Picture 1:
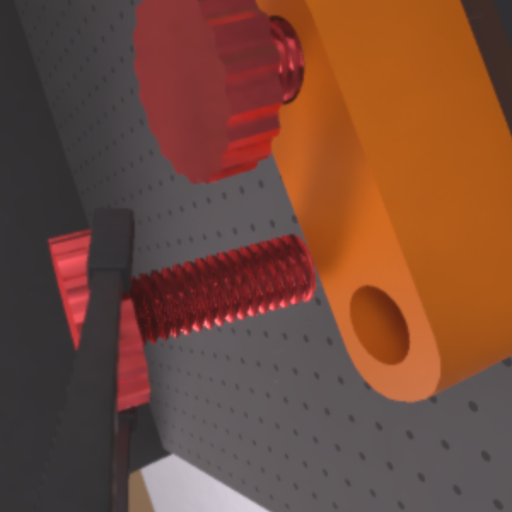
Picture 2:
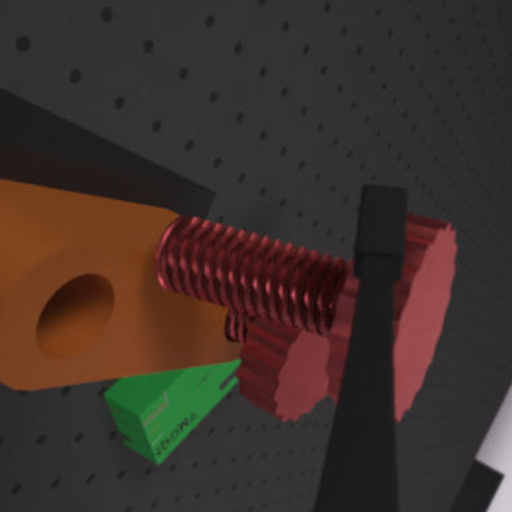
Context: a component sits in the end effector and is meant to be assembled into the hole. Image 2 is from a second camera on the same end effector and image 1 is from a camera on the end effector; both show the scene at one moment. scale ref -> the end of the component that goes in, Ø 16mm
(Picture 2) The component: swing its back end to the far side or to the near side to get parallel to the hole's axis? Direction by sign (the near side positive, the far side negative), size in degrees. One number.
2
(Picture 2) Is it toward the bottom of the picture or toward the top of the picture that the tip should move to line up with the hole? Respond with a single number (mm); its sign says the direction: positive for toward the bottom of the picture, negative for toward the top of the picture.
19.6
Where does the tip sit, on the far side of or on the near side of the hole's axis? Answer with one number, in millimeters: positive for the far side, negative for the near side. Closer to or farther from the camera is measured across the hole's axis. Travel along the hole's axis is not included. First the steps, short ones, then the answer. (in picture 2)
Picture 2: tip at (176, 252), hole at (77, 316)
Picture 1: tip at (300, 266), hole at (378, 325)
Let g be the gap along the axis, d the offset away from picture 2's camera, and s the offset downward in picture 2
s ≈ -19.6 mm
In picture 2 it looks 8.0 mm out along the axis: 0.8 g + 0.6 d + 0.05 s = 8.0
In picture 1 it looks -18.9 mm across the axis (down is positive): -0.89 d + 0.45 s = -18.9
Solving: g = 2.7 mm, d = 11.3 mm
So: 11.3
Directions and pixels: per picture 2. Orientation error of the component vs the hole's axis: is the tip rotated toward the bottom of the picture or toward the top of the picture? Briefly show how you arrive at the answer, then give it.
Tip at (176, 252)
50 mm back along its center line: (411, 320)
If it were straight, that would be at (389, 364)
The difference has a component of 50.0 px toward the top of the picture
At about 5.42 px/mm, that's 50.0 / 5.42 = 9.2 mm
Its back end leans asin(9.2 / 50) = 11° that way, so its tip points toward the bottom of the picture
So: Down
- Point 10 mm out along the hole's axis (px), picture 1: (339, 342)
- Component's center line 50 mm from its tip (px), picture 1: (84, 325)
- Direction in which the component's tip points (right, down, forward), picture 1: [0.95, -0.26, 0.17]
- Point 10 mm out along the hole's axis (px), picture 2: (118, 340)
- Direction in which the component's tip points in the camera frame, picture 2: [-0.94, -0.27, 0.20]
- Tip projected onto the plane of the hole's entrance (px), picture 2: (165, 246)
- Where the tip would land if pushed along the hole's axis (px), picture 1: (310, 262)
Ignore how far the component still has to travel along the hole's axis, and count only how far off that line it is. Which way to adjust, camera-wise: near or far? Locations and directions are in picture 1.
Near.
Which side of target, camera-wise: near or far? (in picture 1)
Far.
